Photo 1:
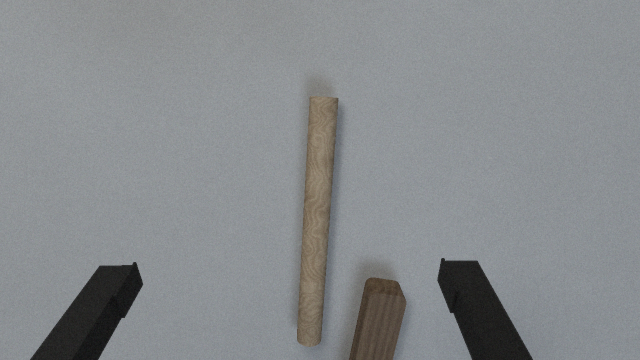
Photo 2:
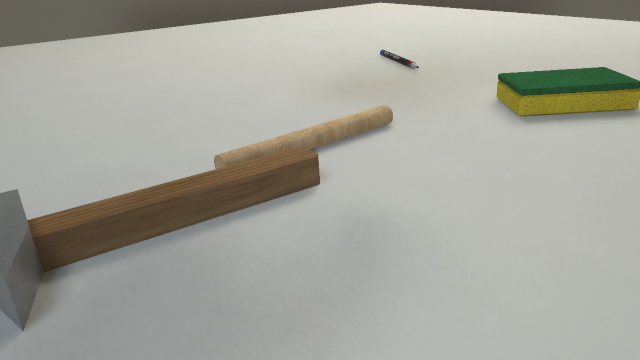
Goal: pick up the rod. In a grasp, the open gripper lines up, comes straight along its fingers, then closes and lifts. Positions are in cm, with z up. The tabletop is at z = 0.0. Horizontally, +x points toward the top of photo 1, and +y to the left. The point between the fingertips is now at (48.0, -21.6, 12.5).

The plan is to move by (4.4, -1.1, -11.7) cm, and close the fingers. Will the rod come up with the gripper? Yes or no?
Yes
